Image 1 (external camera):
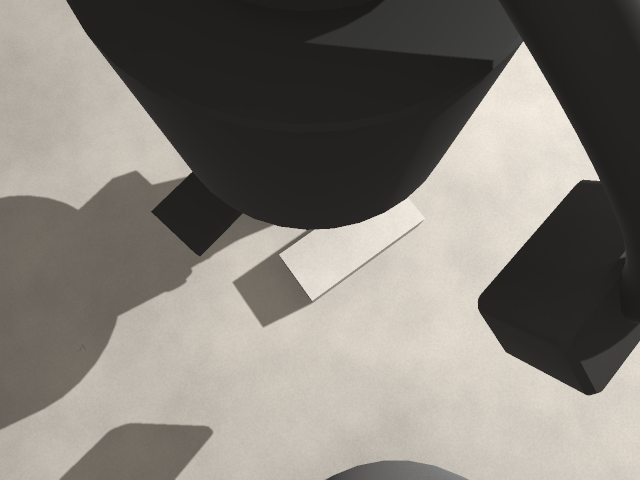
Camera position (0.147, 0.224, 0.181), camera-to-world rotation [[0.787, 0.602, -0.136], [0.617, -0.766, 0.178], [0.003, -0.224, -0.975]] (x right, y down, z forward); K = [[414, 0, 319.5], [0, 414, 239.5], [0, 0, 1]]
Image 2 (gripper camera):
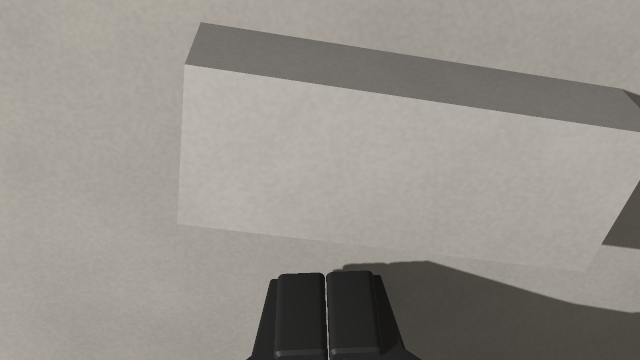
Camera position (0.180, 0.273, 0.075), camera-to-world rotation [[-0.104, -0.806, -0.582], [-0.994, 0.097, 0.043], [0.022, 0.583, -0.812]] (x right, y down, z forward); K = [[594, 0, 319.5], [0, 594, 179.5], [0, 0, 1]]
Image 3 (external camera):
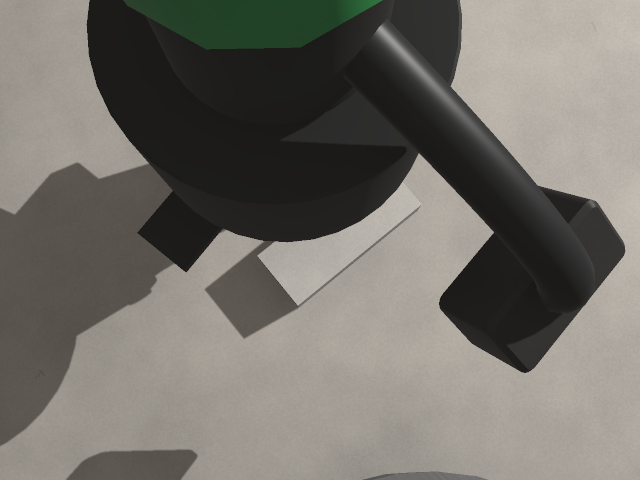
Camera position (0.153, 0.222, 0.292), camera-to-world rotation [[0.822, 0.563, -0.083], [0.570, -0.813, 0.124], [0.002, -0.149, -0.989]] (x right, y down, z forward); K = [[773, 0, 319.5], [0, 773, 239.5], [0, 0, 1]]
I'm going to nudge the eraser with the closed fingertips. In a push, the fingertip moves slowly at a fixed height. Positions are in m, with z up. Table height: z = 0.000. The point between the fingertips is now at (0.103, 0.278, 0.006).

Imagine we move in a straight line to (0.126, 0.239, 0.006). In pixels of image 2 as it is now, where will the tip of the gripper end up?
(581, 184)

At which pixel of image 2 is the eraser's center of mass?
(404, 154)

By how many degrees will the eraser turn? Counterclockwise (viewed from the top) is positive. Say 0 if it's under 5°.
30
